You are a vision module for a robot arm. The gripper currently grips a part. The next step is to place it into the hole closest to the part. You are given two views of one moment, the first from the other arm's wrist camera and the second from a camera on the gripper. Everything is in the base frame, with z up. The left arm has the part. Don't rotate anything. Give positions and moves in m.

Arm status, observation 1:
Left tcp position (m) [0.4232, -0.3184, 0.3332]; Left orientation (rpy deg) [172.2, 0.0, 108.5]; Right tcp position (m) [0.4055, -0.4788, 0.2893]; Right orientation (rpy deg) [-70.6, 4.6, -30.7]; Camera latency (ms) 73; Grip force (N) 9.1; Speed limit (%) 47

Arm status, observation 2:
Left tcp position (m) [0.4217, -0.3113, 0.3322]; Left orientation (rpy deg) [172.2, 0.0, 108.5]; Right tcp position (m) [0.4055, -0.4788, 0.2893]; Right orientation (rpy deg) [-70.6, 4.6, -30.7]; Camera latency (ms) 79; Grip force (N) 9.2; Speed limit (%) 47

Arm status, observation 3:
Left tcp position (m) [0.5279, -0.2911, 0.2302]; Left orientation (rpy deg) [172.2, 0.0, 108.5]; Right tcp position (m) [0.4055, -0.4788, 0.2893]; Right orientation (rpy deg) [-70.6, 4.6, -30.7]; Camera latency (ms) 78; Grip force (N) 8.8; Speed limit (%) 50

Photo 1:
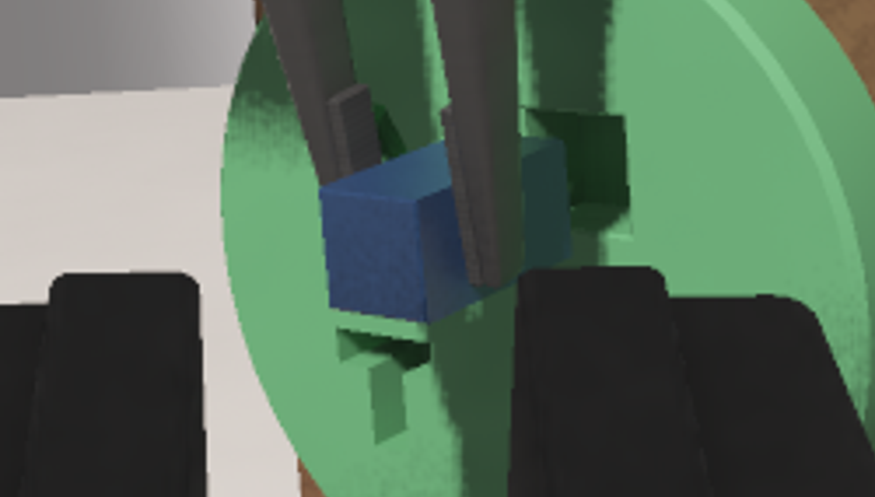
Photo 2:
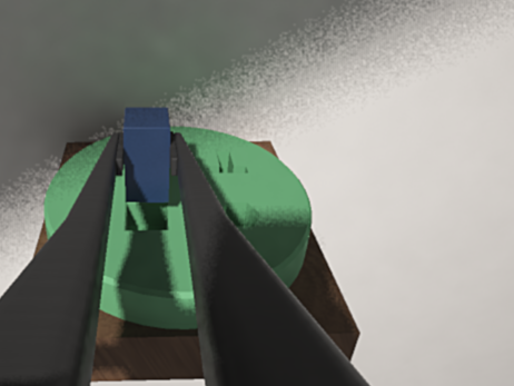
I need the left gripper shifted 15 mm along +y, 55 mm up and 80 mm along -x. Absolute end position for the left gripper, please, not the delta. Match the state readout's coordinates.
[0.4479, -0.2761, 0.2852]
